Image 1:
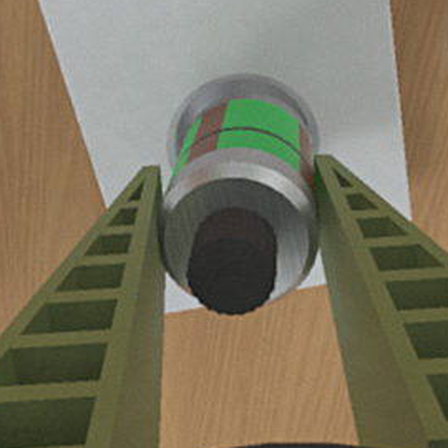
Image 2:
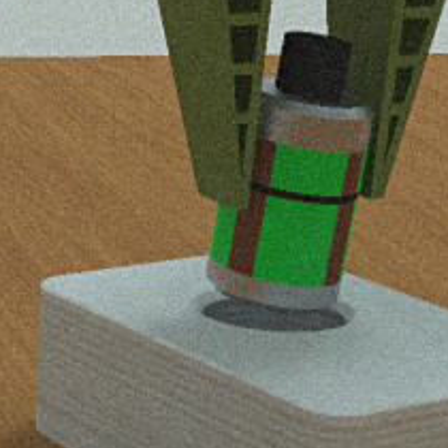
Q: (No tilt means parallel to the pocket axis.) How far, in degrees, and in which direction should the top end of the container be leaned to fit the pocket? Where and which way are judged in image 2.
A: 8° to the left
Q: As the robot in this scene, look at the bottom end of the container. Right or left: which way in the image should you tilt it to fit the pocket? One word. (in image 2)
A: right
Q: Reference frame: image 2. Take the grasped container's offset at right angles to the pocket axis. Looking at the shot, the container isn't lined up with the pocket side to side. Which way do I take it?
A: Right
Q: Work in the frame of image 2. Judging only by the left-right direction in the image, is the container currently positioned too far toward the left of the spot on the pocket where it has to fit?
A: Yes
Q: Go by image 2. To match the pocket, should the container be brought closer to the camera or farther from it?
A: Farther
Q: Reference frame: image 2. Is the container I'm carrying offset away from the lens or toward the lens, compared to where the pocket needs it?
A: It's offset toward the lens.
